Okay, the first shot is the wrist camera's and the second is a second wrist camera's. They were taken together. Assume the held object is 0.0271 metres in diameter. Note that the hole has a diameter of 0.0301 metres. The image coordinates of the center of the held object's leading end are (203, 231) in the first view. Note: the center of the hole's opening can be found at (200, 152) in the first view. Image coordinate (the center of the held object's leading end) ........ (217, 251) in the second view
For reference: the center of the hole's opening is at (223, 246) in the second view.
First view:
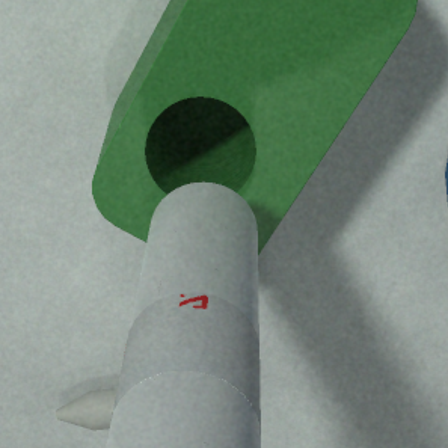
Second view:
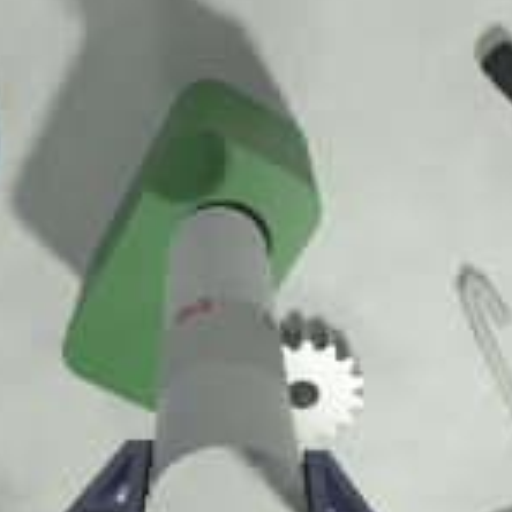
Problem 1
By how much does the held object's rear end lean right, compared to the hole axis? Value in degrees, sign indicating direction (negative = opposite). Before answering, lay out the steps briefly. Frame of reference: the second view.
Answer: Tip at (217, 251)
50 mm back along its center line: (220, 332)
If it were straight, that would be at (214, 337)
The difference has a component of 6.1 px right
At about 4.31 px/mm, that's 6.1 / 4.31 = 1.4 mm
Its rear end leans asin(1.4 / 50) = 2° that way, so its tip points left
Answer: 2
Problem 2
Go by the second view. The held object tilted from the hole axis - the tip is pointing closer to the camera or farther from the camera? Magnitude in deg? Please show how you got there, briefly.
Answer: Tip at (217, 251)
50 mm back along its center line: (220, 332)
If it were straight, that would be at (214, 337)
The difference has a component of 4.8 px closer to the camera
At about 3.76 px/mm, that's 4.8 / 3.76 = 1.3 mm
Its rear end leans asin(1.3 / 50) = 1° that way, so its tip points farther from the camera
Answer: Farther, 1°
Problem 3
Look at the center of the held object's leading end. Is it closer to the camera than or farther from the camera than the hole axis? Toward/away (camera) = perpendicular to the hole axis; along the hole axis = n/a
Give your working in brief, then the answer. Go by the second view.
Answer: The second view: tip at (217, 251), hole at (223, 246)
The first view: tip at (203, 231), hole at (200, 152)
Let g be the gap along the axis, d the offset away from the second view's camera, and s the offset to the right in the second view
s ≈ -1.6 mm
In the second view it looks 1.6 mm out along the axis: 0.39 g + 0.92 d + 0.01 s = 1.6
In the first view it looks 19.3 mm out along the axis: 0.32 g - 0.95 d - 0.01 s = 19.3
Solving: g = 29.0 mm, d = -10.5 mm
Answer: Closer
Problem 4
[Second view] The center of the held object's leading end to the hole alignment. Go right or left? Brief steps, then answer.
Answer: Tip at (217, 251), hole at (223, 246)
Gap along the axis ≈ 28.9 mm
Pushed straight in, it lands at (219, 213)
Its miss has a component of 5.2 px left
Scale that way ≈ 3.25 px/mm
Offset = 5.2 / 3.25 = 1.6 mm
Answer: Right
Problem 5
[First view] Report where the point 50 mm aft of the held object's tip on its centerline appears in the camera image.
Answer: (194, 330)
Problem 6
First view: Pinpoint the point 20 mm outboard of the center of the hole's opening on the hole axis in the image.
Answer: (199, 178)
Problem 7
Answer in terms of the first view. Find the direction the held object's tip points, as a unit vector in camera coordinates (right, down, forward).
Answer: [0.05, -0.56, 0.83]
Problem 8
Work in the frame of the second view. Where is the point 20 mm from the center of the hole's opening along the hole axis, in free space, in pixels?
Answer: (222, 273)
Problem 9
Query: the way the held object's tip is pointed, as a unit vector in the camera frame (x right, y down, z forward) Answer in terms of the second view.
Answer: [-0.03, -0.50, 0.87]
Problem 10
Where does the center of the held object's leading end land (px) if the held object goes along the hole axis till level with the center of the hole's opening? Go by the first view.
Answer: (204, 190)
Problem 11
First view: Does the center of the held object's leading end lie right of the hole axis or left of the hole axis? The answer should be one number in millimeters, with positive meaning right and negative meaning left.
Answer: 1.5
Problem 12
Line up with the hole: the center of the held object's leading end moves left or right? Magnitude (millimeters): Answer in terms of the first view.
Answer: Left, 1.5 mm
